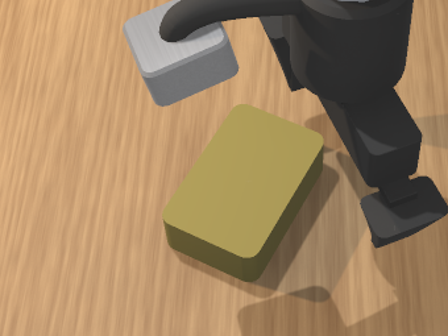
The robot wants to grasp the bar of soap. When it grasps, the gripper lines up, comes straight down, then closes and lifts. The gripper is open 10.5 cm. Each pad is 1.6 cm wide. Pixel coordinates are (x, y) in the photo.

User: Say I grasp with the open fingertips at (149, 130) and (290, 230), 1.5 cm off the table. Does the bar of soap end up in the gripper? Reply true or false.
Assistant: true
